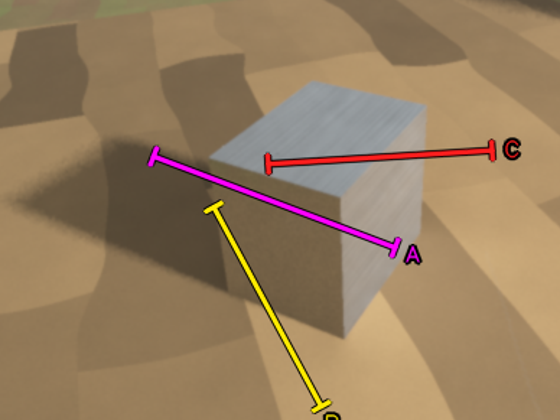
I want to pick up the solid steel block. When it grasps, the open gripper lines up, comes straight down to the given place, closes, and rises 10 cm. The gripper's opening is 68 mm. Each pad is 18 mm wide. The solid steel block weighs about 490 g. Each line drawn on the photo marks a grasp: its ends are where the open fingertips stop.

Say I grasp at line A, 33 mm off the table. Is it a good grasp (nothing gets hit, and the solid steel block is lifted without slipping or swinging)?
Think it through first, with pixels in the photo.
Open fingertips: (153, 156) and (395, 247)
Way in: clear.
The fingers overlap it by 7 mm from their tips.
Width at the pads: 33 mm
Once gripped, the pads press on it head-on.
Weight: about 490 g
Center of mass: (326, 199), 19 mm horizontally from the middle of where it's gripped
The pads can hold that.
Answer: Yes.
